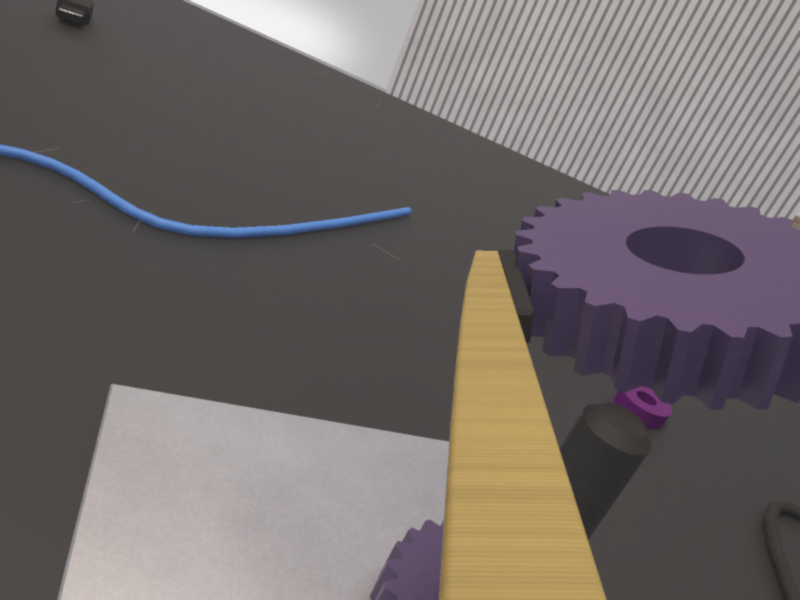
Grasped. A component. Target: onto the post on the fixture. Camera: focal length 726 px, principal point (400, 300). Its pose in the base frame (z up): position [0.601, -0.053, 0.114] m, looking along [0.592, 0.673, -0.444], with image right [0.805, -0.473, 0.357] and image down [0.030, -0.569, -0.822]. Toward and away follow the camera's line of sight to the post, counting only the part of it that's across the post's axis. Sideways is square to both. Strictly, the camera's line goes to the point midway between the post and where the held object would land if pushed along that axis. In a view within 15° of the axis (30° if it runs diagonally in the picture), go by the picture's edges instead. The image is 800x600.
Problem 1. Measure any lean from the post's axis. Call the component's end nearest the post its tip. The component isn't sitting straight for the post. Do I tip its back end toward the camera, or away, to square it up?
Away
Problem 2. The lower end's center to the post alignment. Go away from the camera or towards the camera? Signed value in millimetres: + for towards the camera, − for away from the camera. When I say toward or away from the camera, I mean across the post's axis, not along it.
-4.4
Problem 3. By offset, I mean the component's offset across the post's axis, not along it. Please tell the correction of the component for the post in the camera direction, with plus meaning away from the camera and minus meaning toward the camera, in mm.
+4.4 mm
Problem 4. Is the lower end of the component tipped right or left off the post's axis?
Right
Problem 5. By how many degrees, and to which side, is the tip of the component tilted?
16° to the right
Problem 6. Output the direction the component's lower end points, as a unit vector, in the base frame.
[0.30, -0.16, -0.94]
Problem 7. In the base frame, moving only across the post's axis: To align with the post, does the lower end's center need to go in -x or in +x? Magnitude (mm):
+x, 5.1 mm
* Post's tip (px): (623, 419)
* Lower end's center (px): (669, 311)
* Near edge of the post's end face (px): (617, 429)
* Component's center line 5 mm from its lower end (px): (677, 278)
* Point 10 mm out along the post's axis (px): (657, 367)
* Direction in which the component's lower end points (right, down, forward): [-0.02, 0.87, 0.49]
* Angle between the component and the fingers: 90°
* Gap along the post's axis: 19.4 mm
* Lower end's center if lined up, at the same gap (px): (692, 313)
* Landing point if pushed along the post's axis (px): (600, 420)
